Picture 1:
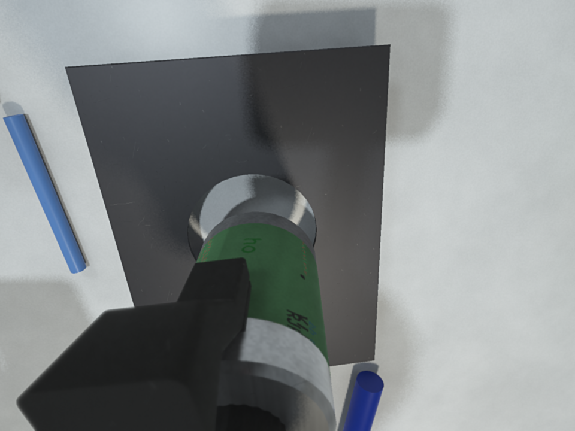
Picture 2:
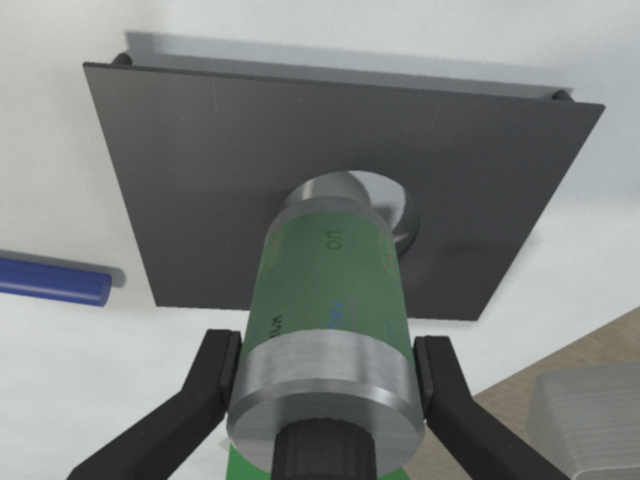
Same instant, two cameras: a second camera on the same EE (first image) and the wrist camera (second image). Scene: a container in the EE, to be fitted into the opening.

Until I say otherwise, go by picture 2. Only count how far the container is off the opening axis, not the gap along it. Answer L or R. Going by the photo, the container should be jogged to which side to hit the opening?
R
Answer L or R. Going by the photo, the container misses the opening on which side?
L
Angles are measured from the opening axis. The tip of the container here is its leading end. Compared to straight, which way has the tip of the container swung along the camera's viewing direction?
Away from the camera
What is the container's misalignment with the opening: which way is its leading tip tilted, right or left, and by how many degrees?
Right, 1.8 degrees
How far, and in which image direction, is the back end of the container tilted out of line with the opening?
1.8° to the left
